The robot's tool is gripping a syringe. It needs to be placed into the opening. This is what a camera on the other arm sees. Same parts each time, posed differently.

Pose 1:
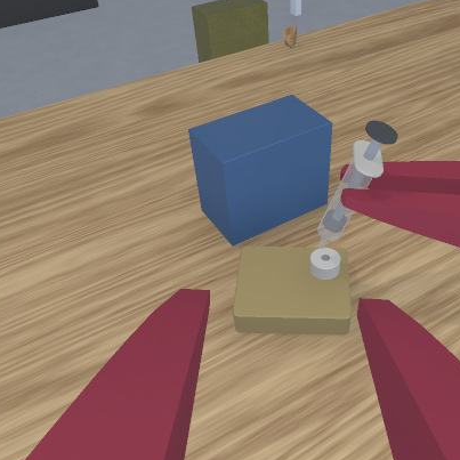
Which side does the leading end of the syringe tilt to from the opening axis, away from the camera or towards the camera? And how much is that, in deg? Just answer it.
1° away
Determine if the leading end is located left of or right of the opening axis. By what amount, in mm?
2.8 mm left

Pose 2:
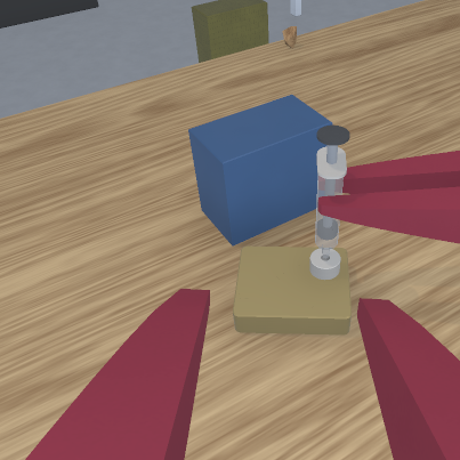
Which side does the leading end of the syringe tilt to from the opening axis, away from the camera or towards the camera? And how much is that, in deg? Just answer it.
0°
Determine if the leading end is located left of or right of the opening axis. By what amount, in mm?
0.0 mm

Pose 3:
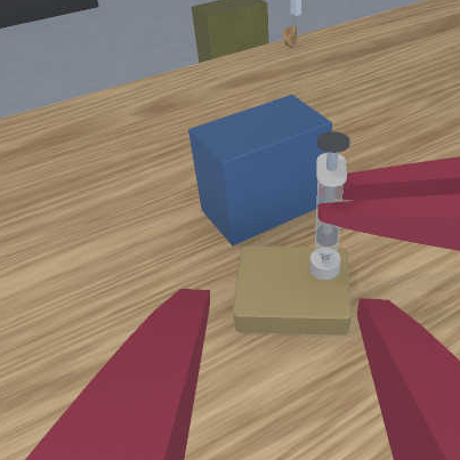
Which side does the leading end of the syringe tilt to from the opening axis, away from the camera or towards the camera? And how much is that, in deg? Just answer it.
0°

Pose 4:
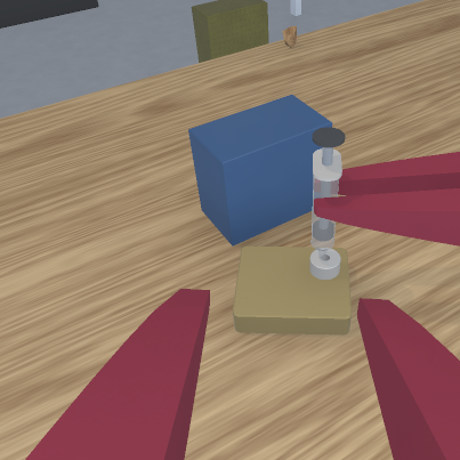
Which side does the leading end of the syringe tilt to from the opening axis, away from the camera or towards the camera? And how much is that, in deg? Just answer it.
0°
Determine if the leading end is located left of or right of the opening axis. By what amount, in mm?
2.1 mm left

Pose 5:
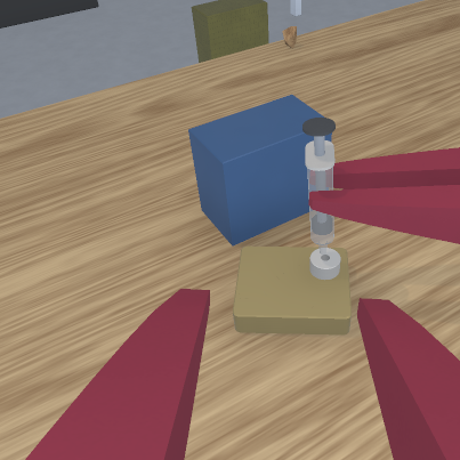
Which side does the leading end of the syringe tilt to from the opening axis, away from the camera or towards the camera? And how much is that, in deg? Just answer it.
2° towards
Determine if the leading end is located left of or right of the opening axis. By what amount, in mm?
1.5 mm left

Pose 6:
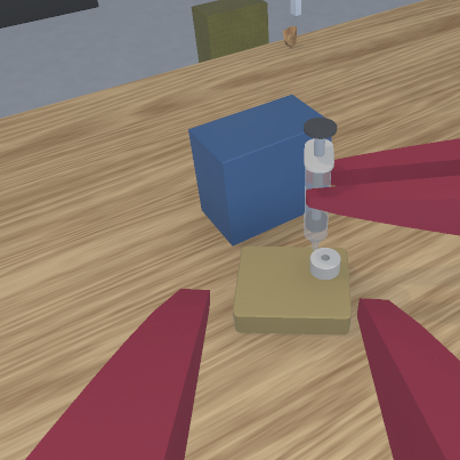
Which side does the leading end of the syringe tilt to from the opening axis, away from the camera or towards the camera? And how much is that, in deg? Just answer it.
2° away
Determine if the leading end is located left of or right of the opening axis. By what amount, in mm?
6.4 mm left

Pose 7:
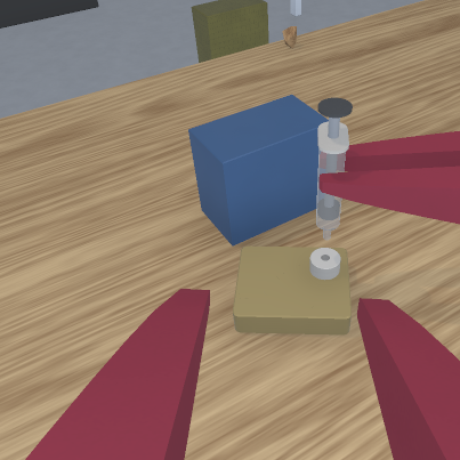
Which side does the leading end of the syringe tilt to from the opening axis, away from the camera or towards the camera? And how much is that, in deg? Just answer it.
0°
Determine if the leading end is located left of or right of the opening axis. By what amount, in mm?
0.0 mm

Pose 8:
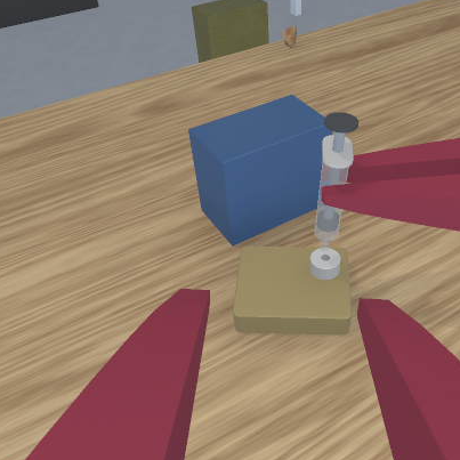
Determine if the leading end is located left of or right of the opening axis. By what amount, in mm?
1.1 mm left
